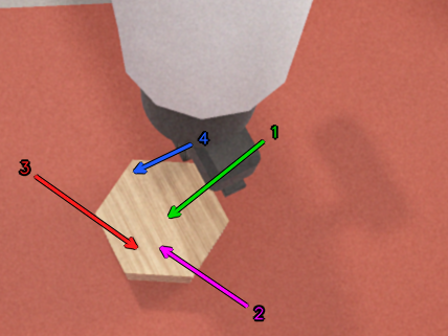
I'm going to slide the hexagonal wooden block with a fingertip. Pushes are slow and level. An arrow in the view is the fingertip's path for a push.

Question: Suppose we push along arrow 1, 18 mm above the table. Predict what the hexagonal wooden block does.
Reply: It slides along with almost no turn.
